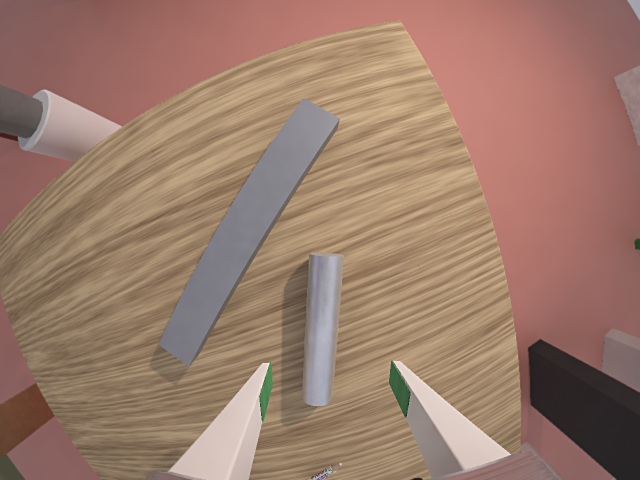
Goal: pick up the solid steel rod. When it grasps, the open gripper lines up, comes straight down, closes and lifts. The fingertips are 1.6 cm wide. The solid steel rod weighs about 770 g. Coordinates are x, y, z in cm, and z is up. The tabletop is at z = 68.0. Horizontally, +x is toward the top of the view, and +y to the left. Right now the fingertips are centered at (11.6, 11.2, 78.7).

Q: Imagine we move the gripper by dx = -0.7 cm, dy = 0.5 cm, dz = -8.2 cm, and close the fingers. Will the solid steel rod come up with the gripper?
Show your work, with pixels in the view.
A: Open fingertips: (280, 333) and (361, 333)
Their height above the table: 2.5 cm
Way in: clear.
The fingers overlap it by 0.5 cm from their tips.
They meet a corner or a slope.
That's too steep for friction to hold.
Answer: No.
